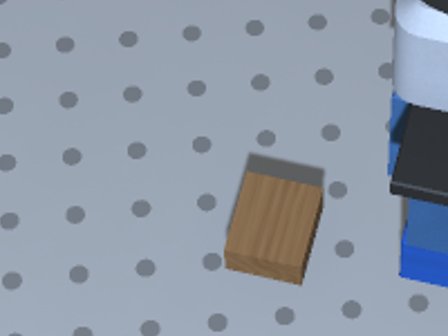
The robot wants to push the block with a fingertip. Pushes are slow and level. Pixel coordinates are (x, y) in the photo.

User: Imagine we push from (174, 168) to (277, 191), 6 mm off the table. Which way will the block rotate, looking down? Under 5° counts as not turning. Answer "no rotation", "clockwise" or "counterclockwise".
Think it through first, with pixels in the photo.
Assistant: In the photo, it goes mostly right.
The center of mass is at (274, 228).
The push's line passes above the center of mass.
Pushing right, above the center of mass, turns it clockwise.
Answer: clockwise
